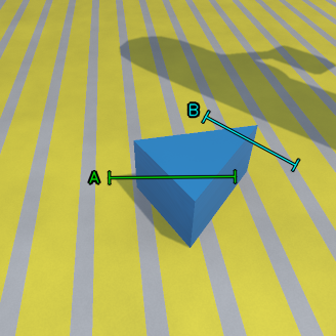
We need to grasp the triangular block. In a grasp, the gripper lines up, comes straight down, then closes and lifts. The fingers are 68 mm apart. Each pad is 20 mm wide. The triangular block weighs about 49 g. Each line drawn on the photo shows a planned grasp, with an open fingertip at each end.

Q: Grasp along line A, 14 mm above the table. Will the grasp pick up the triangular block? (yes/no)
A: no
